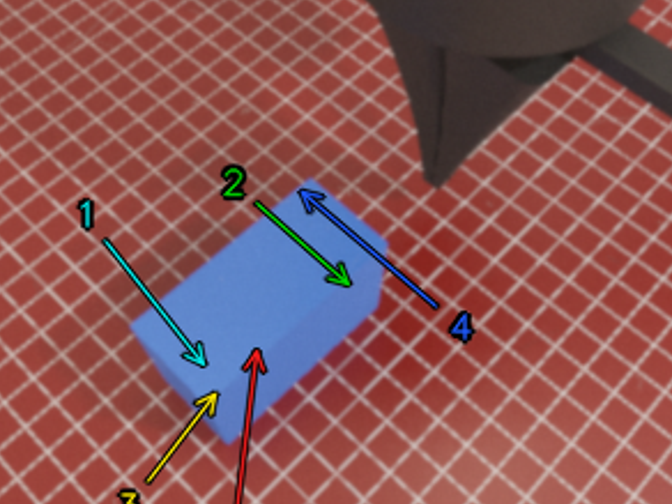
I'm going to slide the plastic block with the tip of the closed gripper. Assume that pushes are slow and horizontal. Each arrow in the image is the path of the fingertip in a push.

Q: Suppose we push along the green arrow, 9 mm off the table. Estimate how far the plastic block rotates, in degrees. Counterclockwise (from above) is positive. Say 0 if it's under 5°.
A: -41
